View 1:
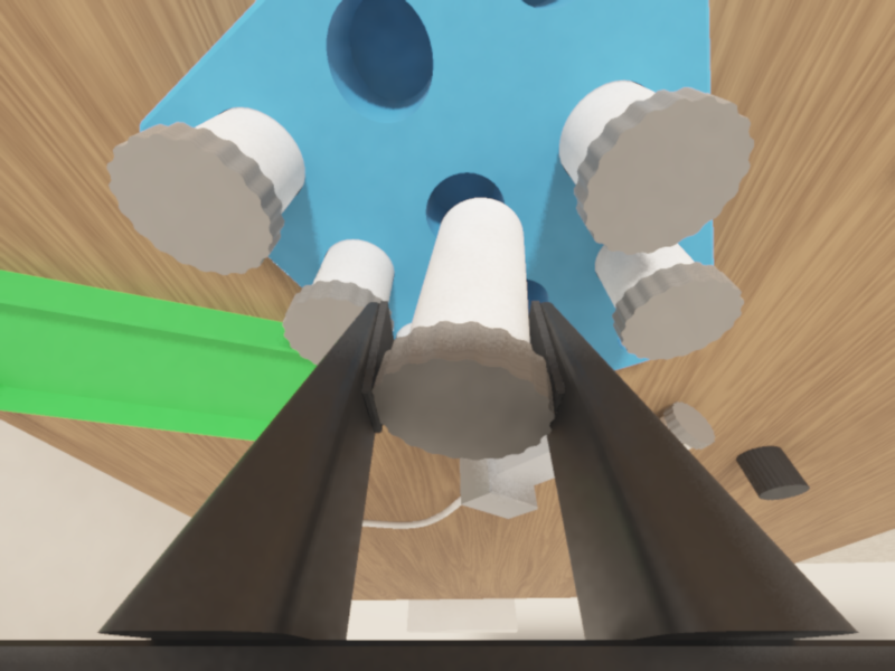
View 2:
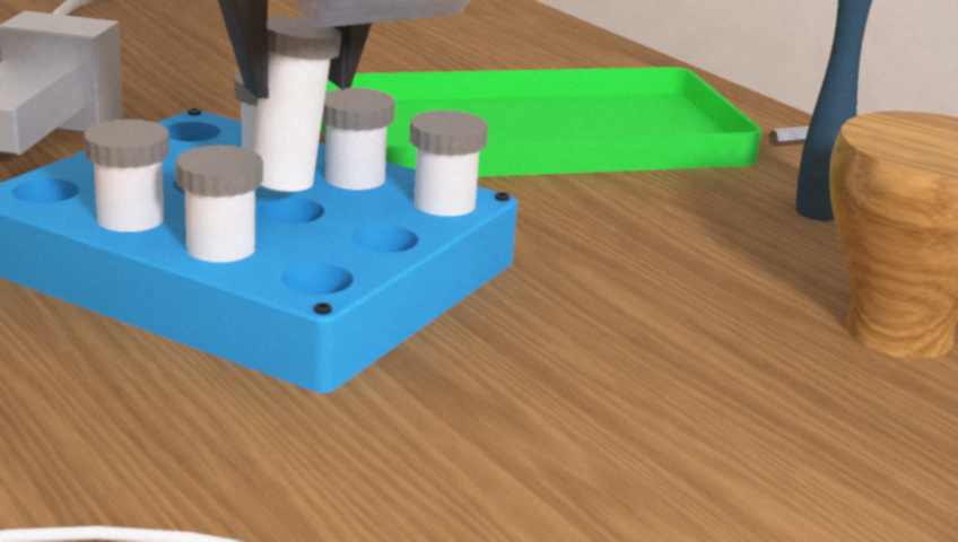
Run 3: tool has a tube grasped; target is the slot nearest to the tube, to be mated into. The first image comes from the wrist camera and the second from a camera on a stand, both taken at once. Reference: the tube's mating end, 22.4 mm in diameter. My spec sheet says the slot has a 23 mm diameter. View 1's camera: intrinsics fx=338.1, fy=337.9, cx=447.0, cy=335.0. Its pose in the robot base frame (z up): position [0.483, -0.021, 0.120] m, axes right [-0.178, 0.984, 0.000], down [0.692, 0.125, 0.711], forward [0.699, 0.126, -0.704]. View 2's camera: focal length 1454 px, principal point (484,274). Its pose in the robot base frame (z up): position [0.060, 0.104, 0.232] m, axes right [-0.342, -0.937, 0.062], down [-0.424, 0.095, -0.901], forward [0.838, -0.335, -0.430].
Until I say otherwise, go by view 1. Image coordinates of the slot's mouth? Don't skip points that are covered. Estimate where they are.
(465,213)
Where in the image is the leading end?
(480,238)
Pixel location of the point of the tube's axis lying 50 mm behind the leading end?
(463,388)
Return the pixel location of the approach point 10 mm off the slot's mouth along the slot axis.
(466,230)
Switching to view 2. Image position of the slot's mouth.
(292,210)
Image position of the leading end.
(280,181)
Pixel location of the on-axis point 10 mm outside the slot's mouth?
(292,184)
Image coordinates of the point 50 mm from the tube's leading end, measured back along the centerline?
(298,43)
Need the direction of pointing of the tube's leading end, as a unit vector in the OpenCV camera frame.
[-0.17, 0.91, 0.37]
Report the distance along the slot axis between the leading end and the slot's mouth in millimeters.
11 mm
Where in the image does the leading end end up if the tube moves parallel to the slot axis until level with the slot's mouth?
(280,210)
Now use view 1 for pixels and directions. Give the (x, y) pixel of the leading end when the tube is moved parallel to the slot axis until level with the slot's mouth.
(478,219)
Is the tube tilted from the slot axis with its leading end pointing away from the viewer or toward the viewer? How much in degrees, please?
Away, 1°
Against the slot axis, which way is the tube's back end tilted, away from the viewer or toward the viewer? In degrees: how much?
Toward, 1°
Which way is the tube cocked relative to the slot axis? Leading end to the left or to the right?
Right
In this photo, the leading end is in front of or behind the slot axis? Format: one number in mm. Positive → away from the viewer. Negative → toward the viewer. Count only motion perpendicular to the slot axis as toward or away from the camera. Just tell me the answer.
2
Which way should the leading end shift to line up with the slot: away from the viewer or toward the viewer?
Toward
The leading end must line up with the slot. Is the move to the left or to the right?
Left
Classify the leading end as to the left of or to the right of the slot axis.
Right
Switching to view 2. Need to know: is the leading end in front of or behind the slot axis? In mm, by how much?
0 mm
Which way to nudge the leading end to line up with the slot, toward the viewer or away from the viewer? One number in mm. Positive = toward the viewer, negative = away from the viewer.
0
